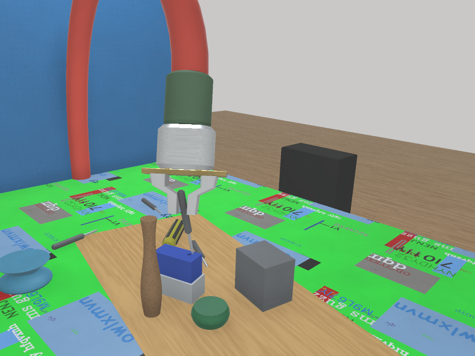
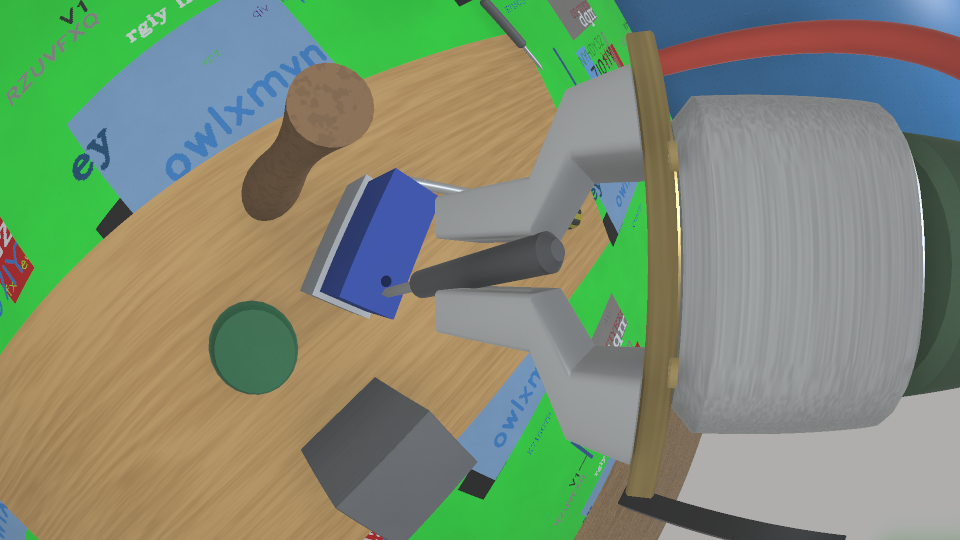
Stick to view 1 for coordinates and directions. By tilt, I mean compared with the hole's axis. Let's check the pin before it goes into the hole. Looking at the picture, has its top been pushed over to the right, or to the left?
Left
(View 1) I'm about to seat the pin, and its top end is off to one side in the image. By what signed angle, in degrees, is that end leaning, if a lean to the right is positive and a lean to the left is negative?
-10°
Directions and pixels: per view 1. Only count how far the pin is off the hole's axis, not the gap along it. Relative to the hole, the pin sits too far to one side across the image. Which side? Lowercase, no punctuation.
right
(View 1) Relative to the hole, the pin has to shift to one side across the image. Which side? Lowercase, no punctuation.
left
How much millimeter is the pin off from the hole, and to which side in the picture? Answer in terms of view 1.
3.9 mm to the right
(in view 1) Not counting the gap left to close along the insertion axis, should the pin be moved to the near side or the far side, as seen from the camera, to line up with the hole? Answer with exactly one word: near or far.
far
